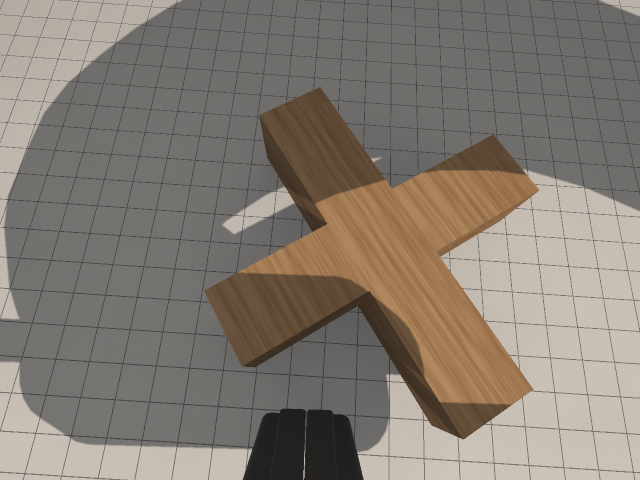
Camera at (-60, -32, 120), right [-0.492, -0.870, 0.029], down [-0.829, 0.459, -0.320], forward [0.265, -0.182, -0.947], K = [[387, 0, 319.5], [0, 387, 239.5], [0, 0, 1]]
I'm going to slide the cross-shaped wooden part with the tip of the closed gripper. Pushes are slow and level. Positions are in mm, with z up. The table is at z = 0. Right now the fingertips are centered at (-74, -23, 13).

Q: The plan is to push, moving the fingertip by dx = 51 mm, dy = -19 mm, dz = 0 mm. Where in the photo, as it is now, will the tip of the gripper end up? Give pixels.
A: (278, 236)

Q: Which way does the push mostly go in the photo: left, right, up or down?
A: up

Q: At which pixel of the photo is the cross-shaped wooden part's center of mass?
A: (374, 250)

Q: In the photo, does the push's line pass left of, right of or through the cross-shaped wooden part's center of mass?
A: Left of it

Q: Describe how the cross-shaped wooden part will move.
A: It slides, and turns clockwise by about 40° (seen from above).
